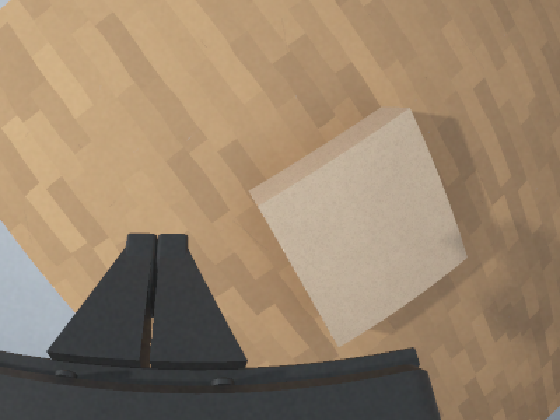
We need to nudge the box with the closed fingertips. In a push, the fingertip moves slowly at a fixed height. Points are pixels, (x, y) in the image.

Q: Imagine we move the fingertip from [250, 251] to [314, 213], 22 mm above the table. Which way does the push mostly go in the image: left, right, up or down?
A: right

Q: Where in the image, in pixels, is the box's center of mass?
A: [365, 227]

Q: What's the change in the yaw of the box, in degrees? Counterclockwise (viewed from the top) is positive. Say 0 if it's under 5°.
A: -13
